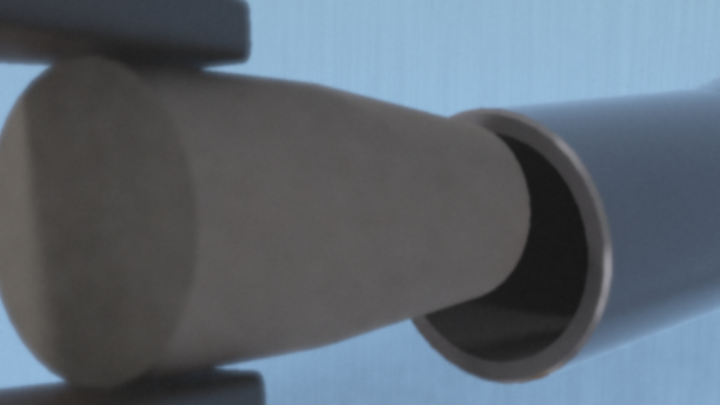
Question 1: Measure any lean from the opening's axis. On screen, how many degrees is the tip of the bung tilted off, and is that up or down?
5°, down
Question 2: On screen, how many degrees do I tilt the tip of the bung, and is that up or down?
5°, up
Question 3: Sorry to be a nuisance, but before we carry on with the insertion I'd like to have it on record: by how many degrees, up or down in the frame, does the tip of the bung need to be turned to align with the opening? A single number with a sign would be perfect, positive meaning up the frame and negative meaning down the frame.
+5°
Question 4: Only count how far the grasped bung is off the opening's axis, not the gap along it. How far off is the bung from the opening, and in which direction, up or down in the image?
3.4 mm up
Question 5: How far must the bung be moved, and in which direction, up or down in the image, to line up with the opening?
3.4 mm down
